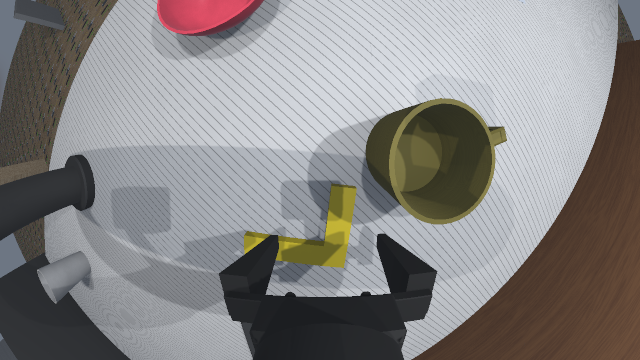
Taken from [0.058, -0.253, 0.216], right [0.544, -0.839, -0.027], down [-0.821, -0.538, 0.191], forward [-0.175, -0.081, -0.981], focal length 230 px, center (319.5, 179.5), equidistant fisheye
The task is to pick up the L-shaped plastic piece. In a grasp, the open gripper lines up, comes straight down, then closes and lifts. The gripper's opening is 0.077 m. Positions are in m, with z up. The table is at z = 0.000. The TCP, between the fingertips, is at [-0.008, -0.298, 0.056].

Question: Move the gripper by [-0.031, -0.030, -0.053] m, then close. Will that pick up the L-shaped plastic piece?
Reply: No.
